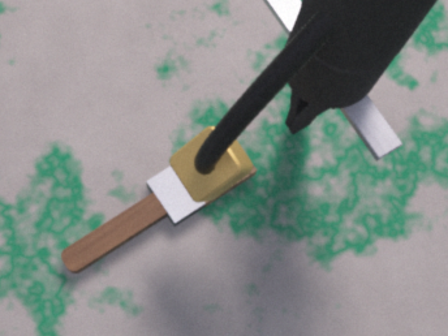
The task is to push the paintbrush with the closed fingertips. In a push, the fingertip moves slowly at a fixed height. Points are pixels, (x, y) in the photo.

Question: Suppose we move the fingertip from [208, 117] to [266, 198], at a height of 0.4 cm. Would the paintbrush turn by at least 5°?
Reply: Yes
